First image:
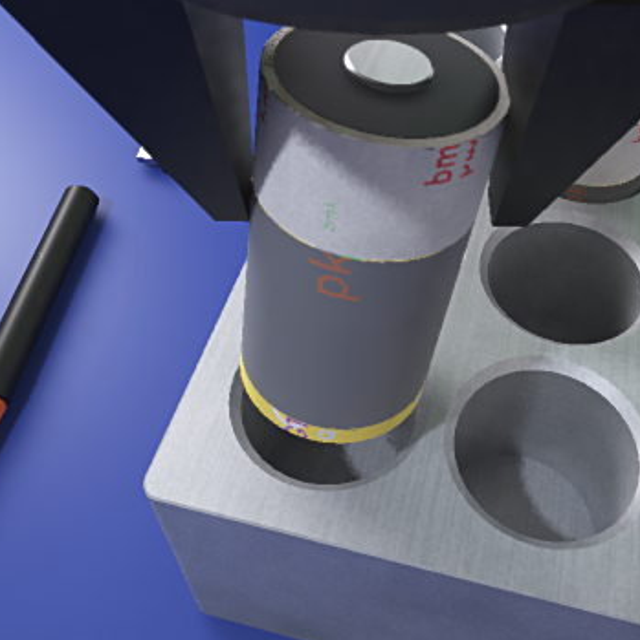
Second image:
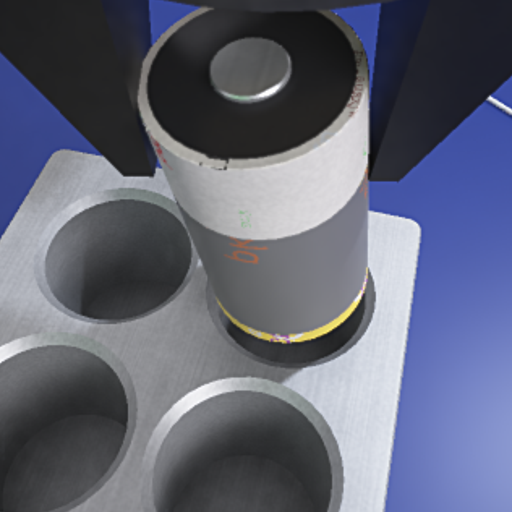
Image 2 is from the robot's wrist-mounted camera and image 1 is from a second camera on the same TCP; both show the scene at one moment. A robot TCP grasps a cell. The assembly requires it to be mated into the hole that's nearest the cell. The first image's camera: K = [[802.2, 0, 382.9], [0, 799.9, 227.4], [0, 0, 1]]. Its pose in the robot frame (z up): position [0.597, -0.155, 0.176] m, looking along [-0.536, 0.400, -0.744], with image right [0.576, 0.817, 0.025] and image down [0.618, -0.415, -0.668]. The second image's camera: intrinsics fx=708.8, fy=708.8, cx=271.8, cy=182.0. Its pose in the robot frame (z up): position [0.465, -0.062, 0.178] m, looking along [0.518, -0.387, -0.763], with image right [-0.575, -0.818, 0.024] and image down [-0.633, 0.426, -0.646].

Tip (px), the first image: (333, 364)
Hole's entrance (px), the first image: (330, 394)
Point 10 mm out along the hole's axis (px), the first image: (328, 365)
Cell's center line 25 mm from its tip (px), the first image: (351, 266)
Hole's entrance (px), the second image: (290, 289)
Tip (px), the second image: (289, 268)
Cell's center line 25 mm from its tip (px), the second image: (277, 206)
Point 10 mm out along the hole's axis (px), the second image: (292, 264)
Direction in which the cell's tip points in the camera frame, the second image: [0.11, 0.55, 0.83]
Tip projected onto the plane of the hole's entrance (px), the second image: (287, 291)
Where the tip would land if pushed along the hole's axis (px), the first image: (334, 391)

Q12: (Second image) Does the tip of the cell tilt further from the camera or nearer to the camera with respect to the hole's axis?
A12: Further

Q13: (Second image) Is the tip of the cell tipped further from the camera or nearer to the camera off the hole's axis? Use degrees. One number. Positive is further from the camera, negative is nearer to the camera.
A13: 7.2

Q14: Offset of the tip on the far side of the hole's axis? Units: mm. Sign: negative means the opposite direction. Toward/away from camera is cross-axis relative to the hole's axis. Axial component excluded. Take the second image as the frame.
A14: -0.7

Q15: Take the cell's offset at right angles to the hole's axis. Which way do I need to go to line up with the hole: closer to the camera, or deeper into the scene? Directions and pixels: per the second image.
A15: Deeper into the scene.

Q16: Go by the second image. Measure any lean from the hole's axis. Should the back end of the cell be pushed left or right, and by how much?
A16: Right, 7.1°

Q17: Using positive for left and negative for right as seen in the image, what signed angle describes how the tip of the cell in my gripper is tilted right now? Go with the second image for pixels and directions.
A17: -7.1°
